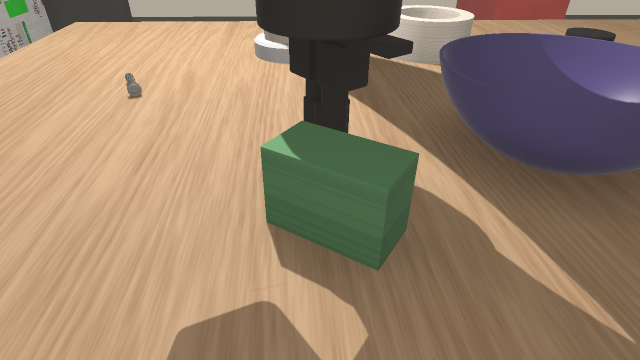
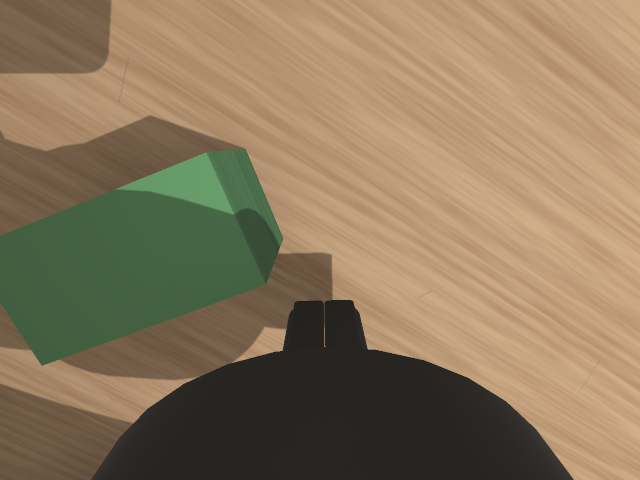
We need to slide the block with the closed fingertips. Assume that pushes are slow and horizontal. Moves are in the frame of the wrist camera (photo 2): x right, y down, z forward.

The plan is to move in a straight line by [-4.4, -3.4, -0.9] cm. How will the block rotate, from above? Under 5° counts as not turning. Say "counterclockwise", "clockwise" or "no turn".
counterclockwise
